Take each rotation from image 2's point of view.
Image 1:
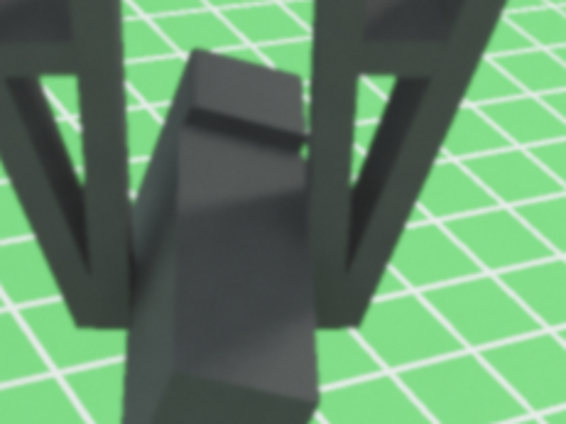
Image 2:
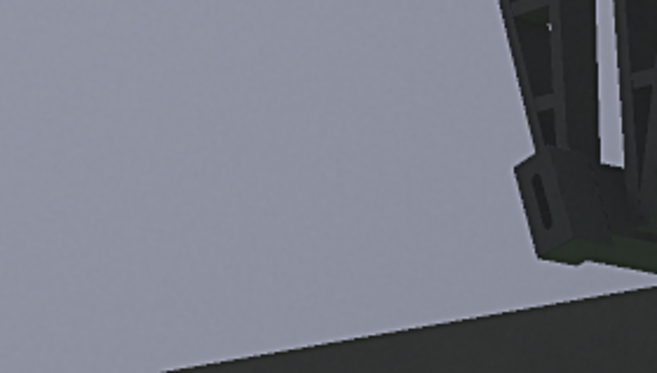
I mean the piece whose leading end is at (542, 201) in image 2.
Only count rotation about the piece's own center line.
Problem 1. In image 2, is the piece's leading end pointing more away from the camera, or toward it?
toward
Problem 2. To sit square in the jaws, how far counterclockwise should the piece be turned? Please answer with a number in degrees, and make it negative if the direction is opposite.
-18
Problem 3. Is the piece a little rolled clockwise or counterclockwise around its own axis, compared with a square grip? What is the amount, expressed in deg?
18° counterclockwise
